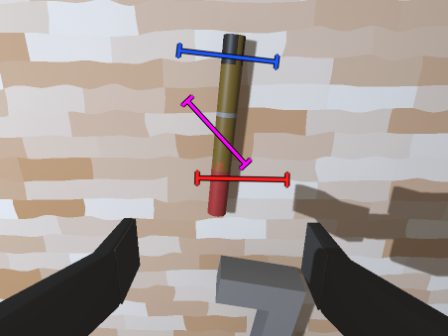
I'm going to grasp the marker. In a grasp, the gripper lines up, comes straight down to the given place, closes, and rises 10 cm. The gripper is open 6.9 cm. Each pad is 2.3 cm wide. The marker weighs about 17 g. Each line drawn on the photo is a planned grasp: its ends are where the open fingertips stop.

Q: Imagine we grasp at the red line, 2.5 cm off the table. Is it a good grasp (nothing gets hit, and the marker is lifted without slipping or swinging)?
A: No.
